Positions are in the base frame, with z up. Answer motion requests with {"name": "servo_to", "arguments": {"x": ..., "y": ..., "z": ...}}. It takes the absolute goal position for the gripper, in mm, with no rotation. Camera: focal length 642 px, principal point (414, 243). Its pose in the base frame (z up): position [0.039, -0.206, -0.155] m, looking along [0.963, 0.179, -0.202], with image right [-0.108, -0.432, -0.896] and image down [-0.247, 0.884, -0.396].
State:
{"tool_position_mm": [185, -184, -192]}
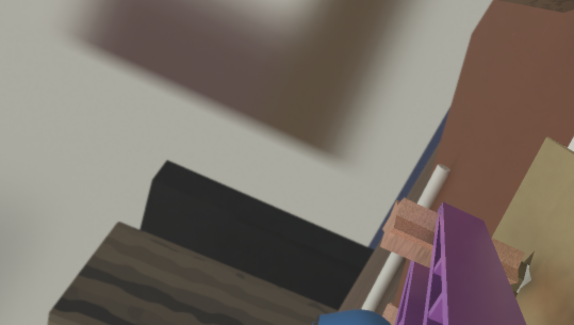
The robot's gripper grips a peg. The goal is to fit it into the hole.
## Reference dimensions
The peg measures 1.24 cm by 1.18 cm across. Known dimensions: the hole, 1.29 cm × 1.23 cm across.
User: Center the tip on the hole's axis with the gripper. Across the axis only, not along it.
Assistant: {"name": "servo_to", "arguments": {"x": 185, "y": -184, "z": -192}}
